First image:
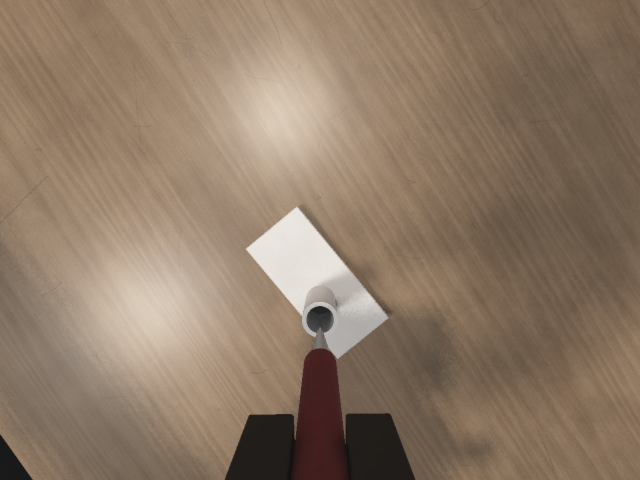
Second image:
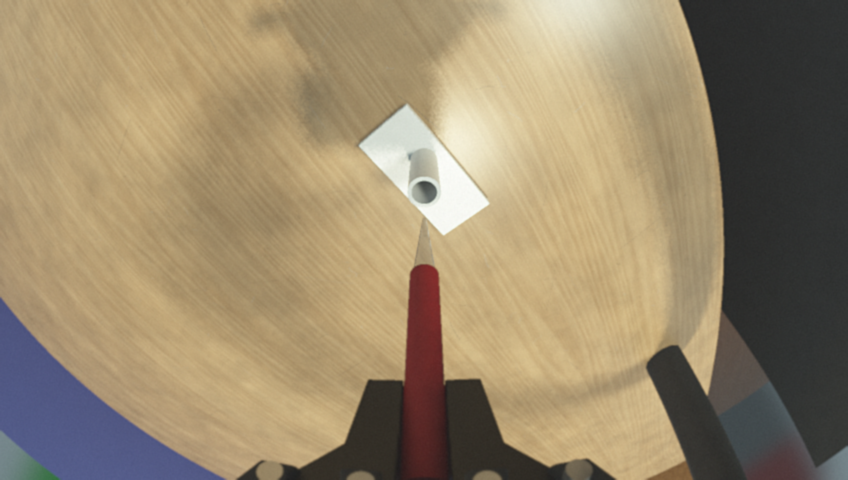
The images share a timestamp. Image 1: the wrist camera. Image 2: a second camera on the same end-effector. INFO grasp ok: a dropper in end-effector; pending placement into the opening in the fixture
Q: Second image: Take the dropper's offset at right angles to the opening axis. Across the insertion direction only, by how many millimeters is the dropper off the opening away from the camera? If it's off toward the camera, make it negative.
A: +1.7 mm
